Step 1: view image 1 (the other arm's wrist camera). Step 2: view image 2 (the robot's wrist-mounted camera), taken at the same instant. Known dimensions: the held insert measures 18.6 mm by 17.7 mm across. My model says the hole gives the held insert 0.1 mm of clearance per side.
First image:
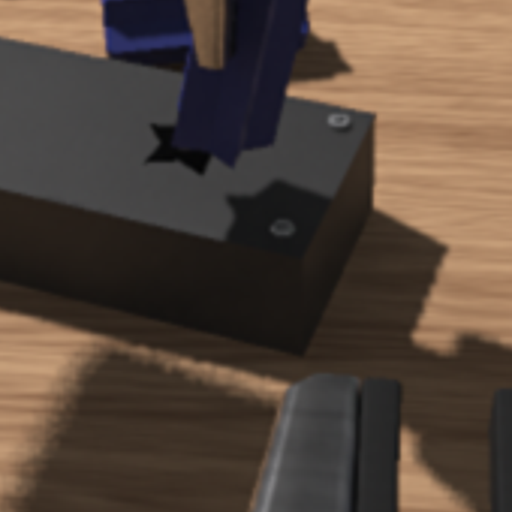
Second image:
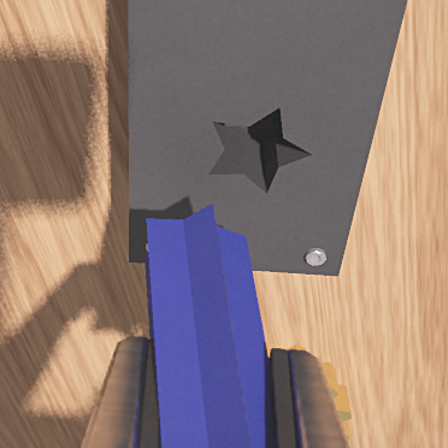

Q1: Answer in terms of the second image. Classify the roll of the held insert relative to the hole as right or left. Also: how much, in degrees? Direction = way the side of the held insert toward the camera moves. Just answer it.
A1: 1° right
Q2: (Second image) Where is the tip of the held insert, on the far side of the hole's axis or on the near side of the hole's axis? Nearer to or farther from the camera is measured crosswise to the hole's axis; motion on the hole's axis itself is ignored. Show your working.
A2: The second image: tip at (190, 233), hole at (255, 151)
The first image: tip at (217, 140), hole at (189, 143)
Let g be the gap along the axis, d the offset away from the second image's camera, and s the offset to the right in the second image
s ≈ -11.7 mm
In the second image it looks 13.5 mm out along the axis: 0.59 g + 0.81 d + 0.06 s = 13.5
In the first image it looks 0.3 mm out along the axis: 0.78 g - 0.2 d + 0.59 s = 0.3
Solving: g = 11.6 mm, d = 9.1 mm
So: Far side
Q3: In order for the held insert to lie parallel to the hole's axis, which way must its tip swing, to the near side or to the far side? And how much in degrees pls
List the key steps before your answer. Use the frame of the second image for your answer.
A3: If it were straight, the held insert would be seen about 43° from end-on
It's seen about 53° from end-on
Its tail end leans 53 - 43 = 10° to the far side, so its tip points to the near side
So: 10° to the far side
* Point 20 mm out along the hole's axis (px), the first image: (185, 55)
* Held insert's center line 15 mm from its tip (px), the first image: (233, 68)
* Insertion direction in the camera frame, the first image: [0.01, 0.85, 0.52]
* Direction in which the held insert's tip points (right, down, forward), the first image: [-0.20, 0.87, 0.46]
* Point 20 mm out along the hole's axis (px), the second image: (261, 226)
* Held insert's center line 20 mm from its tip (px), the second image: (202, 336)
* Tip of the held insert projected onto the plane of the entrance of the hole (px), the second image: (192, 191)
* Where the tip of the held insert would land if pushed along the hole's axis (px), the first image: (219, 191)
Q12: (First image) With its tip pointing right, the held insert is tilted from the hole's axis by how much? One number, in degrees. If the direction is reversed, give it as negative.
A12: -12
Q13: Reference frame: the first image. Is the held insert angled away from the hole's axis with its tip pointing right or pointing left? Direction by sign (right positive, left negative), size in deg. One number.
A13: -12
